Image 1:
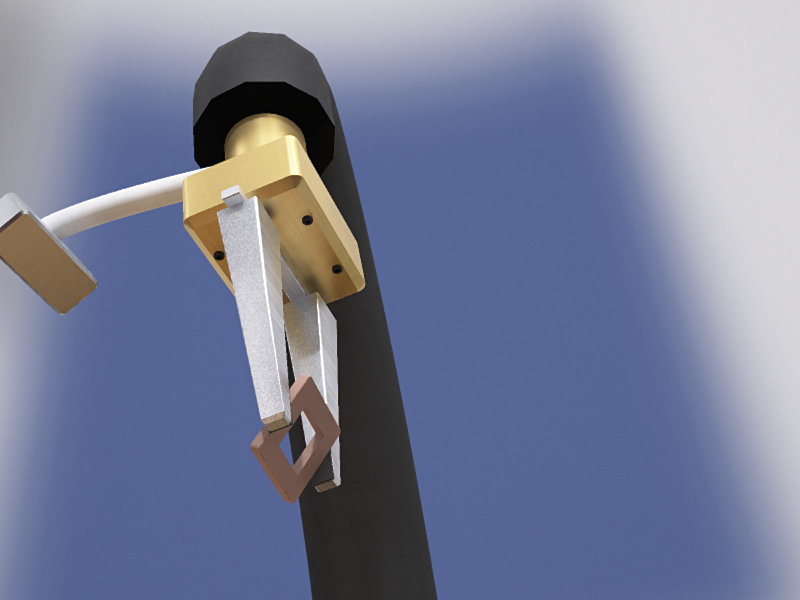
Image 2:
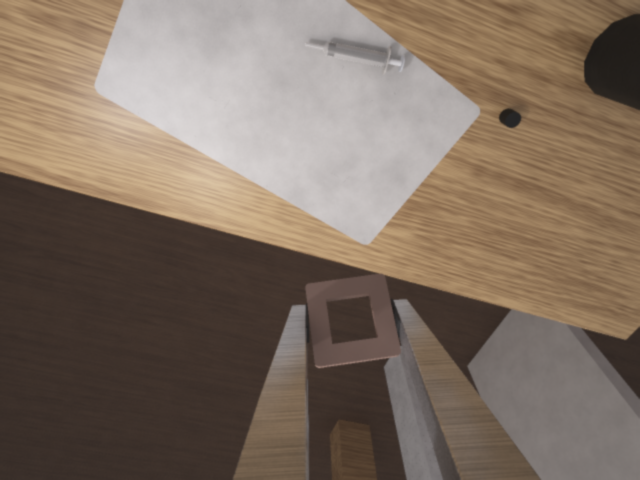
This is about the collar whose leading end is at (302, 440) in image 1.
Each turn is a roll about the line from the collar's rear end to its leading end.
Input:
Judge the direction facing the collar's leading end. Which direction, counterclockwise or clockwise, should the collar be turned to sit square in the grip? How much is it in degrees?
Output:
counterclockwise, 5°
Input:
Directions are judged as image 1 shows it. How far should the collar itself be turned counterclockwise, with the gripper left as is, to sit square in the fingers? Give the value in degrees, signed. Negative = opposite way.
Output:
+5
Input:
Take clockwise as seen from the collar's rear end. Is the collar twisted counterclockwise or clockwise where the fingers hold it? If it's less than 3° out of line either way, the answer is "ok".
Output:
counterclockwise
